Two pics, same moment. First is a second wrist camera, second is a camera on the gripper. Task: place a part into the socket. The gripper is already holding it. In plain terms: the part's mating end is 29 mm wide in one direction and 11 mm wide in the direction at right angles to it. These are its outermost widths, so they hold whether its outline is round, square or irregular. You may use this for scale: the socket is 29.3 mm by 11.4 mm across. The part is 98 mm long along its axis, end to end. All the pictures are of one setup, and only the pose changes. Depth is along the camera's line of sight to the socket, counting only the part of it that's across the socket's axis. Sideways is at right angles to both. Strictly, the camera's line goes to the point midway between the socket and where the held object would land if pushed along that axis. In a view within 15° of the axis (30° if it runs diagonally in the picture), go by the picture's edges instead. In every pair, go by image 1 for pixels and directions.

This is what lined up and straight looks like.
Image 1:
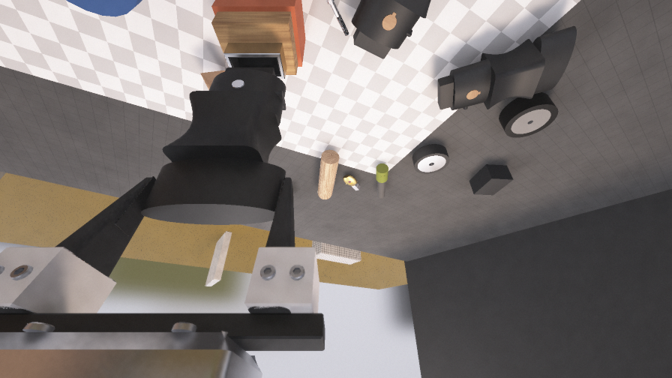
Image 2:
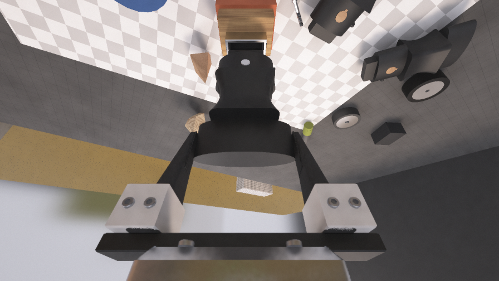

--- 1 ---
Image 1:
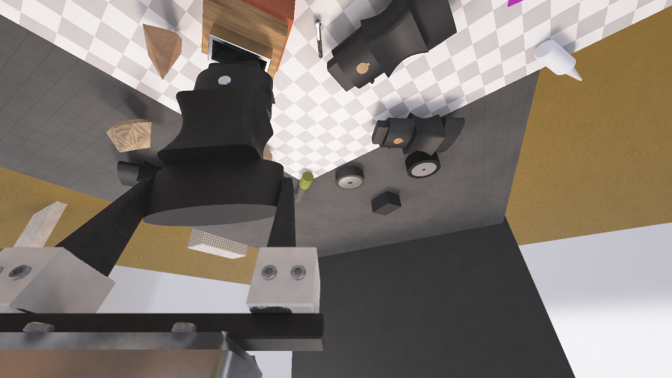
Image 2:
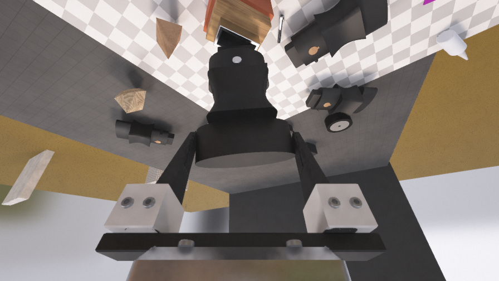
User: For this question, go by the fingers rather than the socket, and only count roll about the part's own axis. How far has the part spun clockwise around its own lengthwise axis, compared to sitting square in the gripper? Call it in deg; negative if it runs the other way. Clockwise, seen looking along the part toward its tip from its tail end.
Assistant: 0

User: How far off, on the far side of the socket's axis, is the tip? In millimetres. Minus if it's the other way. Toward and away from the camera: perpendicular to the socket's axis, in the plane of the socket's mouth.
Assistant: 2
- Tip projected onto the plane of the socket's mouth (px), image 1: [239, 63]
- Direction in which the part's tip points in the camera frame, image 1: [-0.10, -0.87, 0.47]

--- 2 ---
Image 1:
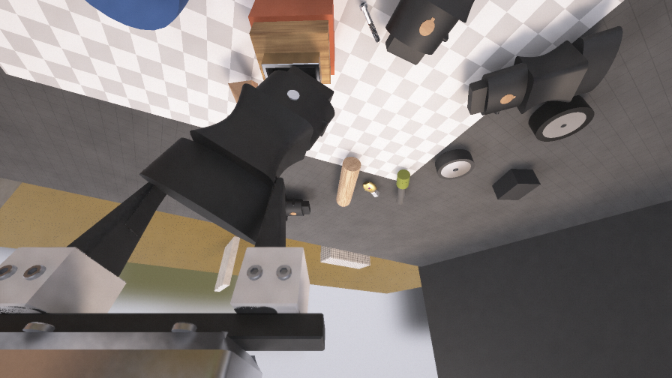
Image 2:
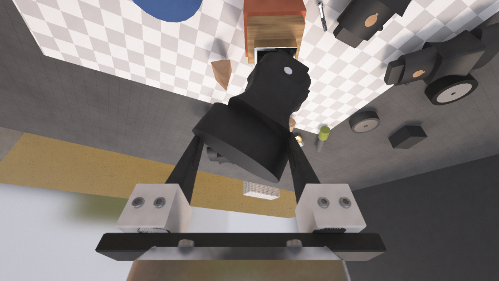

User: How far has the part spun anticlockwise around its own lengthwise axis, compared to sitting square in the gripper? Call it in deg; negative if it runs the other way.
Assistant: -19
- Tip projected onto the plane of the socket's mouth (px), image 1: [313, 77]
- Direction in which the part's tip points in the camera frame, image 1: [0.44, -0.76, 0.48]

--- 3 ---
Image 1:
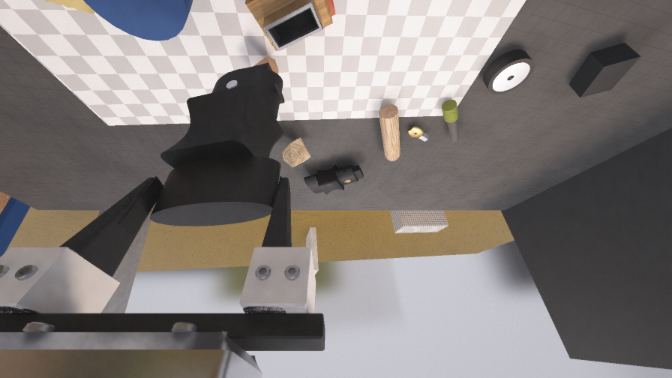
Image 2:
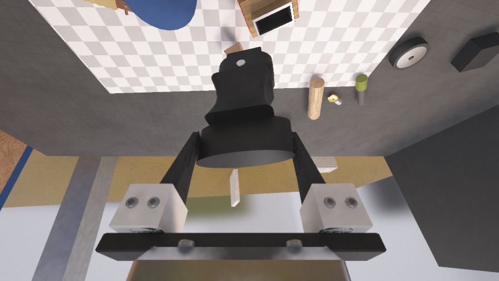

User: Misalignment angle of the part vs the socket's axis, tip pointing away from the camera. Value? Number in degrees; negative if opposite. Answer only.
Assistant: 1

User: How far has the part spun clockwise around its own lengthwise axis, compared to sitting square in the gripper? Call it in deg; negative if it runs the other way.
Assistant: -13

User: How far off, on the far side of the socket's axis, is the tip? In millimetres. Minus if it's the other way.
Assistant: 18
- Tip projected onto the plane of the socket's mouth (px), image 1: [254, 47]
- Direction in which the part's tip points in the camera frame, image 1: [0.00, -0.85, 0.52]
